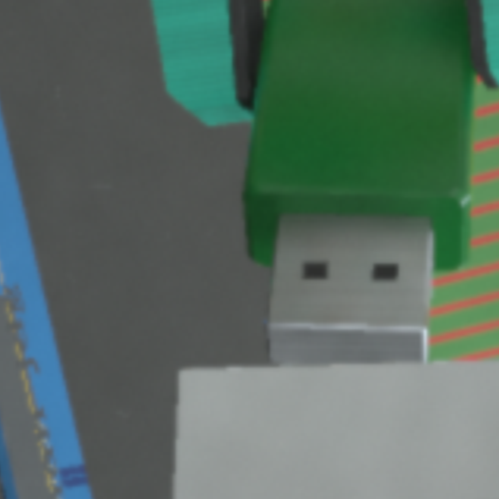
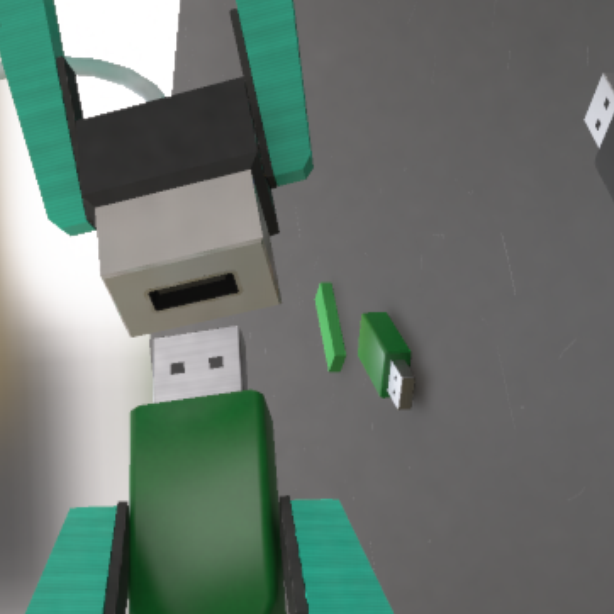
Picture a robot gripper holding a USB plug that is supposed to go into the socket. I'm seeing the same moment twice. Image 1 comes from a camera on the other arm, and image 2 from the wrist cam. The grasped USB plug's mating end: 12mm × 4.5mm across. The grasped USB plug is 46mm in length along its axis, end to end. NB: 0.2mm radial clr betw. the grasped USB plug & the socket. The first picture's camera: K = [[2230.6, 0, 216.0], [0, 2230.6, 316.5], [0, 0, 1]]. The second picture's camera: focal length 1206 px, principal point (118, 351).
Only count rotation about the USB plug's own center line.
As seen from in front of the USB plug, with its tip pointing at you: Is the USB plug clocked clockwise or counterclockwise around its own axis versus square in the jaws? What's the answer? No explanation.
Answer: Clockwise
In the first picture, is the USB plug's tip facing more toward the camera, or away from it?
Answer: Toward
